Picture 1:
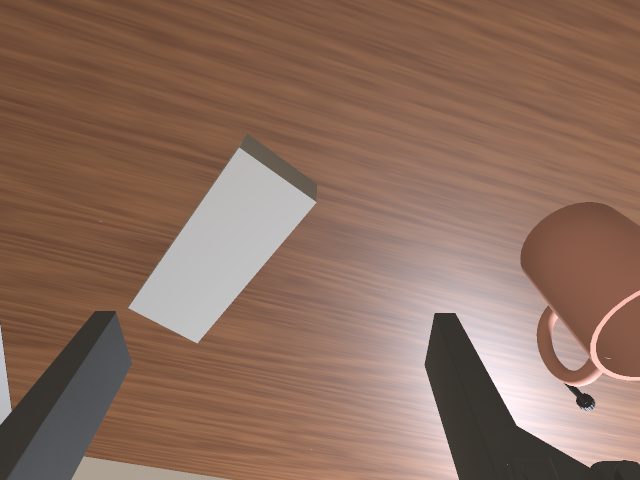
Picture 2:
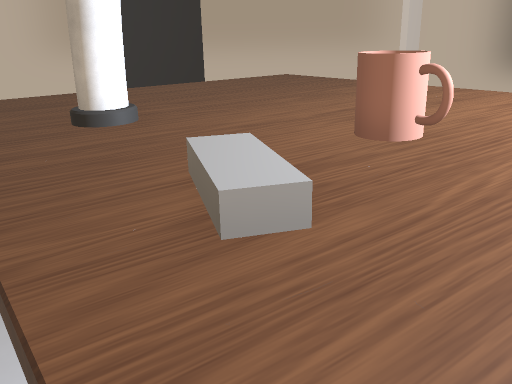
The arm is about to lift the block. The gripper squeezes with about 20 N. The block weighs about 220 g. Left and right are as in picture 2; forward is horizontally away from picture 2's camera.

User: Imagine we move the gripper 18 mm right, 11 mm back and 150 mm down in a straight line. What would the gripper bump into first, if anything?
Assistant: The block
